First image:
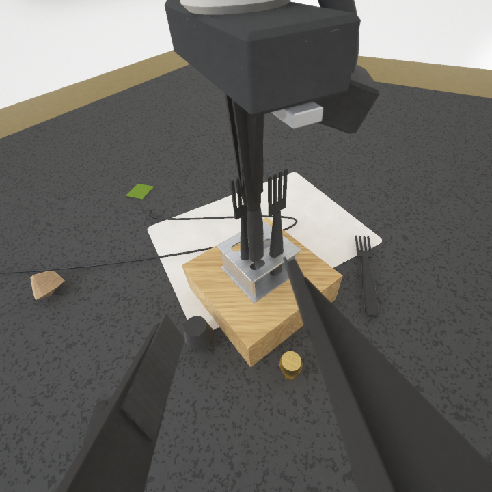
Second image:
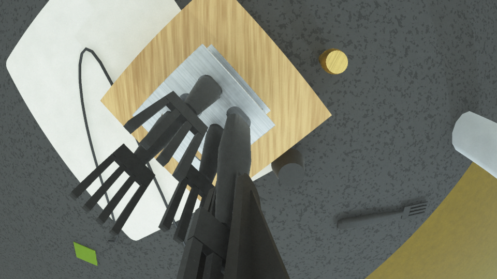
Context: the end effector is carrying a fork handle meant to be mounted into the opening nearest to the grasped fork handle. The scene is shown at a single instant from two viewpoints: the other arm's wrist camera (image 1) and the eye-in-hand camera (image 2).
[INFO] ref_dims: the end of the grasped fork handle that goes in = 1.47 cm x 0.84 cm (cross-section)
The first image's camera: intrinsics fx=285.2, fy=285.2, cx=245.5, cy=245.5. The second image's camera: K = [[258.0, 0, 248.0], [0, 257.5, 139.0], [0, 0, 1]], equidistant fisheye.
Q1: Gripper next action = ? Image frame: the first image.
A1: It's lined up and straight, so guide it straight in.
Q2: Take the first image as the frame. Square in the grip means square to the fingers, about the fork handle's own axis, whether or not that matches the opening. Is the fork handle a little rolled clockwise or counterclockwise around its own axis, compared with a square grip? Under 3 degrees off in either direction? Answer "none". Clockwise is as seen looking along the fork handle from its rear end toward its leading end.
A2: counterclockwise
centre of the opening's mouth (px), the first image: (257, 264)
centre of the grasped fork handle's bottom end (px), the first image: (256, 259)
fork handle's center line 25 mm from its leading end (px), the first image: (255, 240)
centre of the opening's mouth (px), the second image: (238, 118)
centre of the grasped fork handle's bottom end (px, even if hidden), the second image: (238, 123)
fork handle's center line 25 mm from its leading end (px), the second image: (236, 139)
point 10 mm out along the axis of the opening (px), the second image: (237, 124)
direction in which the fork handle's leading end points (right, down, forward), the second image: [0.00, -0.35, 0.94]
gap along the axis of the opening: 7.6 mm
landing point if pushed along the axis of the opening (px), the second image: (239, 119)
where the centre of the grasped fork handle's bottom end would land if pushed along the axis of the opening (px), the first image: (257, 264)
